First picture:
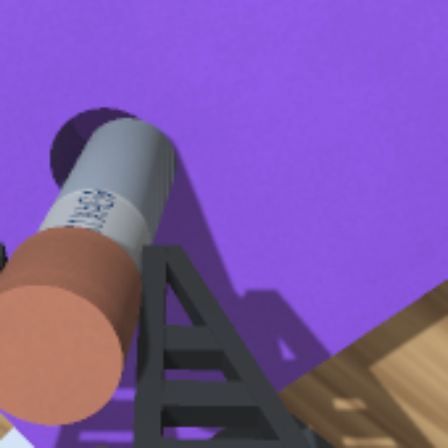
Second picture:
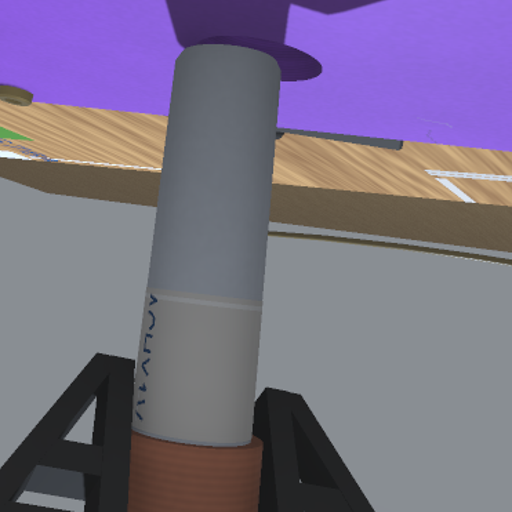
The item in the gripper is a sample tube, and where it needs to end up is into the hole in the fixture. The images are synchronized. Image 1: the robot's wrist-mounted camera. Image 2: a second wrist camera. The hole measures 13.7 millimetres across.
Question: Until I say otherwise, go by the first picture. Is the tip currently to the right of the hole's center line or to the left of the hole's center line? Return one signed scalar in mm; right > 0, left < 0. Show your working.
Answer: Tip at (131, 159), hole at (106, 161)
Gap along the axis ≈ 0.6 mm
Pushed straight in, it lands at (131, 157)
Its miss has a component of 24.3 px right
Scale that way ≈ 8.28 px/mm
Offset = 24.3 / 8.28 = 2.9 mm
Final answer: 2.9
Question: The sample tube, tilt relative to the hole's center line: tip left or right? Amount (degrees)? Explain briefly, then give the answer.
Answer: Tip at (131, 159)
30 mm back along its center line: (84, 264)
If it were straight, that would be at (113, 267)
The difference has a component of 28.7 px left
At about 10.16 px/mm, that's 28.7 / 10.16 = 2.8 mm
Its rear end leans asin(2.8 / 30) = 5° that way, so its tip points right
Final answer: Right, 5 degrees
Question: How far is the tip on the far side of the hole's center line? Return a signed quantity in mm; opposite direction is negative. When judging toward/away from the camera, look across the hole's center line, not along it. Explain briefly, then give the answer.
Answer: The first picture: tip at (131, 159), hole at (106, 161)
The second picture: tip at (228, 58), hole at (258, 59)
Let g be the gap along the axis, d the offset away from the first picture's camera, and s the offset to the right in the first picture
s ≈ 2.9 mm
In the first picture it looks -0.8 mm out along the axis: 0.37 g + 0.93 d - 0.02 s = -0.8
In the second picture it looks 0.5 mm out along the axis: 0.95 g - 0.27 d - 0.14 s = 0.5
Solving: g = 0.7 mm, d = -1.1 mm
Final answer: -1.1
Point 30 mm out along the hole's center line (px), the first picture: (83, 268)
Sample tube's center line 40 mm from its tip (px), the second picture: (184, 482)
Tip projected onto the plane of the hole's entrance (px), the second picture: (230, 53)
